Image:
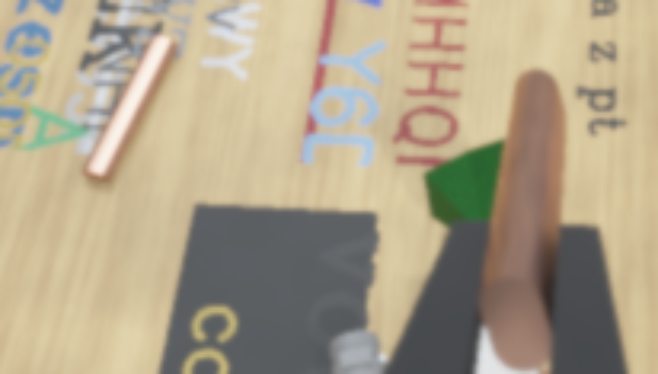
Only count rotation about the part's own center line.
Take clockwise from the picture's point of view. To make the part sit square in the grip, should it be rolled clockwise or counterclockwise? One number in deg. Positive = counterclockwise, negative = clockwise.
-16
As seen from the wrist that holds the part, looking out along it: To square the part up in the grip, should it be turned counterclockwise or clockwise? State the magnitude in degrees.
Clockwise, 16 degrees
